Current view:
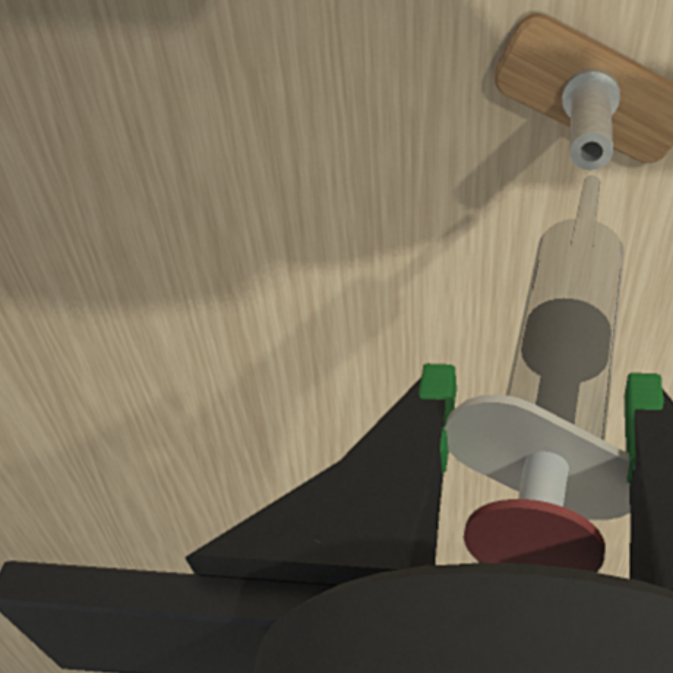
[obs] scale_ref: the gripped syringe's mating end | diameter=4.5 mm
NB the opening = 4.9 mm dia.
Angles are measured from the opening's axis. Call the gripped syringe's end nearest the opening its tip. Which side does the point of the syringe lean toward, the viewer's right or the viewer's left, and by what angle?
The viewer's right, 6°
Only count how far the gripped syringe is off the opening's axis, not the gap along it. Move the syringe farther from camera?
No
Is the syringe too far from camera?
Yes
